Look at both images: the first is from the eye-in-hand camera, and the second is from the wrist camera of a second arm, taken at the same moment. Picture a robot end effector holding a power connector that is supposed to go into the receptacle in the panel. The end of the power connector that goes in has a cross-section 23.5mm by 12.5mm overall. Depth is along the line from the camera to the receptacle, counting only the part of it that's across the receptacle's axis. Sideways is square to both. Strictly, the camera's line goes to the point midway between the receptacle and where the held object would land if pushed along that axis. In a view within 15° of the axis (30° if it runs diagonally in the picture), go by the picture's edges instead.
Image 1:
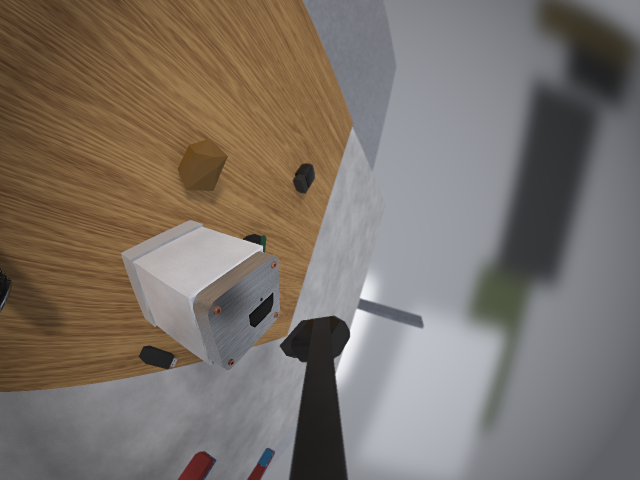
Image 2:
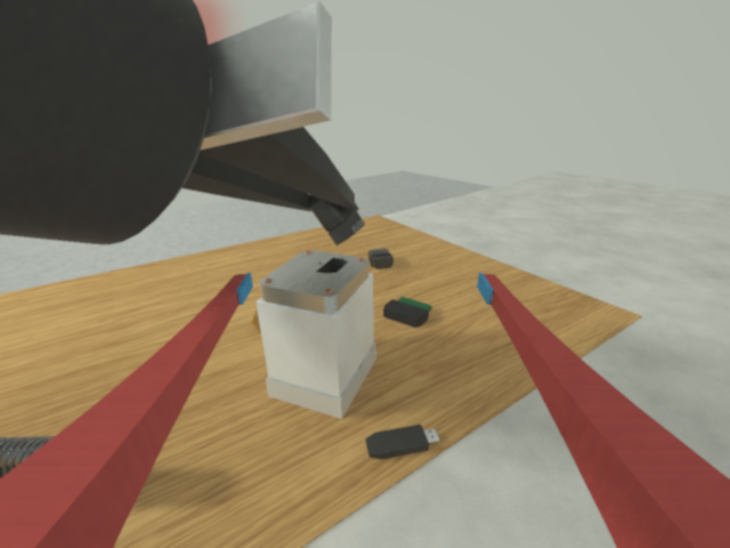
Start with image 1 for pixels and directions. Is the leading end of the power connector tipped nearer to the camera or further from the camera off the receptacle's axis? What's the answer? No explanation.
Further
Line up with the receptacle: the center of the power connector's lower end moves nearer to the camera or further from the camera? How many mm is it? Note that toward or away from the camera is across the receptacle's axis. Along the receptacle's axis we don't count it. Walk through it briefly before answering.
Image 1: leading end at [295, 340], receptacle at [262, 311]
Image 2: leading end at [352, 233], receptacle at [333, 265]
Let g be the gap along the axis, d the offset away from image 1's camera, and s the offset downward in image 1
s ≈ 8.0 mm
In image 1 it looks 24.5 mm out along the axis: 0.88 g + 0.47 d - 0.01 s = 24.5
In image 2 it looks 12.2 mm across the axis (right is positive): 0.98 d + 0.2 s = 12.2
Solving: g = 22.2 mm, d = 10.8 mm
Answer: 10.8 mm nearer
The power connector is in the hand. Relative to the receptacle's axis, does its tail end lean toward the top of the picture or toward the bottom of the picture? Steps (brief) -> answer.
Leading end at [295, 340]
30 mm back along its center line: [337, 338]
If it were straight, that would be at [343, 359]
The difference has a component of 17.8 px toward the top of the picture
At about 1.86 px/mm, that's 17.8 / 1.86 = 9.6 mm
Its tail end leans asin(9.6 / 30) = 19° that way, so its leading end points toward the bottom of the picture
Answer: Up
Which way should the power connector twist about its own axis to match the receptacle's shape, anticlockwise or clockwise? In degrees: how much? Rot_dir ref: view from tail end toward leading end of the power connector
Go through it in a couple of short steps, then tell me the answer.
Across its leading end, its midline runs from [290, 332] to [301, 348]
Matched to the receptacle, that would run from [290, 332] to [301, 348]
So it's rolled about 0°
Answer: 0°
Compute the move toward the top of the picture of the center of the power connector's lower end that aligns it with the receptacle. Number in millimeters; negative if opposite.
8.0
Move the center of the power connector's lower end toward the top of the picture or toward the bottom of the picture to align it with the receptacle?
Up
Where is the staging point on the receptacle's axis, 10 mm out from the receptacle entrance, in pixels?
[276, 317]
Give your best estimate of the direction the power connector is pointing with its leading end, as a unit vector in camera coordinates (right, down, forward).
[-0.76, 0.28, 0.58]
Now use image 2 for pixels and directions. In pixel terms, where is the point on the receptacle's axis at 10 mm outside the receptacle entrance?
[332, 250]
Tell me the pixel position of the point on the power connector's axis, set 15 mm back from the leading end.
[337, 212]
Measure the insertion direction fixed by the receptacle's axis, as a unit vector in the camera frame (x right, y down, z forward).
[0.02, 0.90, 0.43]
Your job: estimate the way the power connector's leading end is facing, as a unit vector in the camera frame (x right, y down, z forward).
[0.56, 0.80, 0.20]
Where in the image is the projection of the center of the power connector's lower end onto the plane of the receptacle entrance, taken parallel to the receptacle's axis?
[353, 268]
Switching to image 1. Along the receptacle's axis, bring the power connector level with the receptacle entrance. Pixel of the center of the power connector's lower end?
[264, 326]
